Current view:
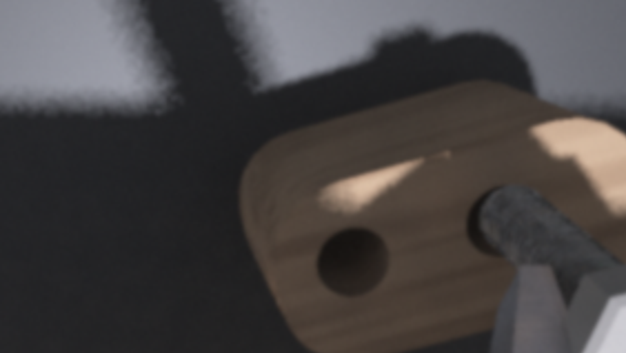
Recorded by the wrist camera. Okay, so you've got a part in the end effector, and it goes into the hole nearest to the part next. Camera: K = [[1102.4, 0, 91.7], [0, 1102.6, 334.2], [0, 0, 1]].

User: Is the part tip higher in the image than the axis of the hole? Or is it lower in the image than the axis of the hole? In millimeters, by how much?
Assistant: Higher, 1 mm

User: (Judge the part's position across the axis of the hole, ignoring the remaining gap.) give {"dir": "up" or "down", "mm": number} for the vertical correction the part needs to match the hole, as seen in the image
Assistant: {"dir": "down", "mm": 1}

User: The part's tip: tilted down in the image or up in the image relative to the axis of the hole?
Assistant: Up

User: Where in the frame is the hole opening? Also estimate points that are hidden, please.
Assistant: [503, 221]

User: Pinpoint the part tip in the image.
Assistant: [510, 214]

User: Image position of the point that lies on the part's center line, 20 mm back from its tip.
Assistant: [576, 275]

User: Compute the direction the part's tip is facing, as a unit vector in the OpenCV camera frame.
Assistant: [-0.01, -0.42, 0.91]

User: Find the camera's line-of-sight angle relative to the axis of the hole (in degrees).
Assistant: 25°

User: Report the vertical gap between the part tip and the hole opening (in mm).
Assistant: 2 mm

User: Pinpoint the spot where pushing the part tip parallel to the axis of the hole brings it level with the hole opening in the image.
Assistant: [505, 210]

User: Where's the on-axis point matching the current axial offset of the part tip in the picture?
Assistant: [508, 225]
